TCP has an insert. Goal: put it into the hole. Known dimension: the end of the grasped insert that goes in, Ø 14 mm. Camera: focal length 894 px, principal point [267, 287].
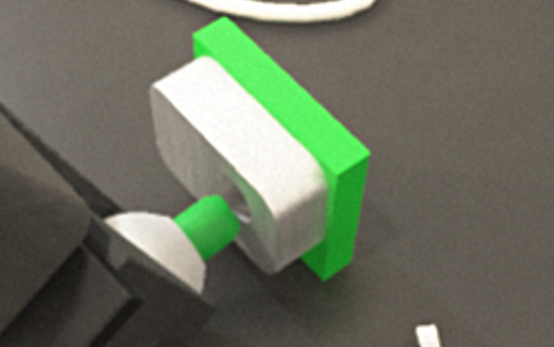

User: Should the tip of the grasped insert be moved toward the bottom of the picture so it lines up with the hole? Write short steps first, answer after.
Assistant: Tip at [228, 211], hole at [234, 198]
Gap along the axis ≈ 1.4 mm
Pushed straight in, it lands at [232, 208]
Its miss has a component of 8.0 px toward the bottom of the picture
Scale that way ≈ 3.69 px/mm
Offset = 8.0 / 3.69 = 2.2 mm
=> no

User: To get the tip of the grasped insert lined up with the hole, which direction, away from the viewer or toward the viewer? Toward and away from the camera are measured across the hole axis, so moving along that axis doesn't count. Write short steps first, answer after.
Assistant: Tip at [228, 211], hole at [234, 198]
Gap along the axis ≈ 1.4 mm
Pushed straight in, it lands at [232, 208]
Its miss has a component of 7.1 px away from the viewer
Scale that way ≈ 1.22 px/mm
Offset = 7.1 / 1.22 = 5.8 mm
=> toward

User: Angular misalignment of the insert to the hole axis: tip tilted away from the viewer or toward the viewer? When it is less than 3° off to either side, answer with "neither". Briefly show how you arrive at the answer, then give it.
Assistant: If it were straight, the insert would be seen about 71° from end-on
It's seen about 80° from end-on
Its tail end leans 80 - 71 = 9° away from the viewer, so its tip points toward the viewer
=> toward

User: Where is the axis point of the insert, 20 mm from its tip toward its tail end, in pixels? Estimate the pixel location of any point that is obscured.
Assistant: [170, 254]

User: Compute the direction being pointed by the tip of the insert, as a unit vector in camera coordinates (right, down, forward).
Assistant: [0.79, -0.60, 0.15]

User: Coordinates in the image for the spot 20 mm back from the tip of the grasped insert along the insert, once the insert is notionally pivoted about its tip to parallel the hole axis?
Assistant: [169, 250]
